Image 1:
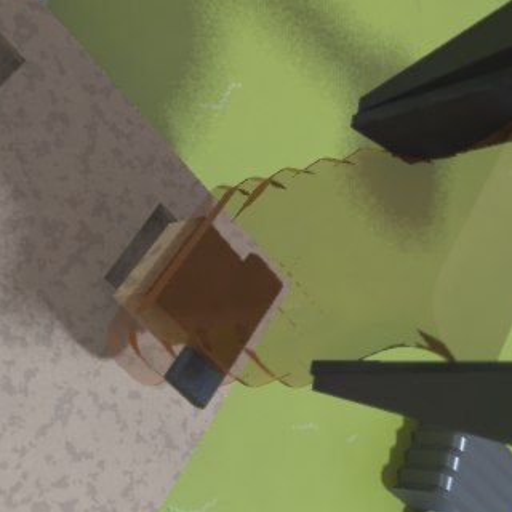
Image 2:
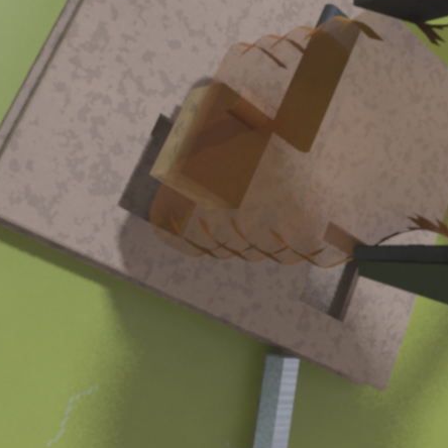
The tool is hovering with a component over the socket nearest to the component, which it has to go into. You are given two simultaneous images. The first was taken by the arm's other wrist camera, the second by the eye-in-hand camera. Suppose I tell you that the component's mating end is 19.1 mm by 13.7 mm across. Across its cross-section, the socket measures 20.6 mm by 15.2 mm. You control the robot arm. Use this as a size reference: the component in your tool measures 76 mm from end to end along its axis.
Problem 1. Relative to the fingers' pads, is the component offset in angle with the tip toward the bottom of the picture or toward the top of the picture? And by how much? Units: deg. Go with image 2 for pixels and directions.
up, 1.2 degrees
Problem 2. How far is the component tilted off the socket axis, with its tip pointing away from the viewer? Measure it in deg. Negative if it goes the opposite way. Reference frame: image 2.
-0.1
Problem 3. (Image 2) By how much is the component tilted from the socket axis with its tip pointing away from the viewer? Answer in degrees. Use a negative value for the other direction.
-0.1
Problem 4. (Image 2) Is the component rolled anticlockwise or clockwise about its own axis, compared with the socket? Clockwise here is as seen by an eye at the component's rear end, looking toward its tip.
clockwise
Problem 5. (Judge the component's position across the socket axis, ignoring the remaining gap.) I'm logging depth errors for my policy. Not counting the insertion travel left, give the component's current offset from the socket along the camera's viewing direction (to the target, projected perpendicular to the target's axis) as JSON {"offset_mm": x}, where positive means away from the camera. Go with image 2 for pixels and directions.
{"offset_mm": 2.8}
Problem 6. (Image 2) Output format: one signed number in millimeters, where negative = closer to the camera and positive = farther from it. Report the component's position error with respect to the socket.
2.8
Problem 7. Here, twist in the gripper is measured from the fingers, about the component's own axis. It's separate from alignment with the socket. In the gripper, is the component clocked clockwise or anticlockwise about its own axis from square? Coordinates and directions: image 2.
clockwise
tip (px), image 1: [163, 284]
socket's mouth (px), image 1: [160, 265]
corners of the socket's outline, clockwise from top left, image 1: [160, 202], [210, 254], [159, 329], [103, 278]
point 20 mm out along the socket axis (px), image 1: [221, 254]
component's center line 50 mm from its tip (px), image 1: [354, 258]
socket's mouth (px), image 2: [170, 176]
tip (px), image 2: [196, 149]
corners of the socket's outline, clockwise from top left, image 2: [160, 112], [220, 150], [181, 238], [116, 205]
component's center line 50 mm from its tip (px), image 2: [371, 131]
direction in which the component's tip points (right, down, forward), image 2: [-0.71, -0.02, 0.71]
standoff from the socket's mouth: 6.1 mm
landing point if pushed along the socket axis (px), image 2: [181, 151]
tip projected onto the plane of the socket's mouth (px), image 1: [146, 287]
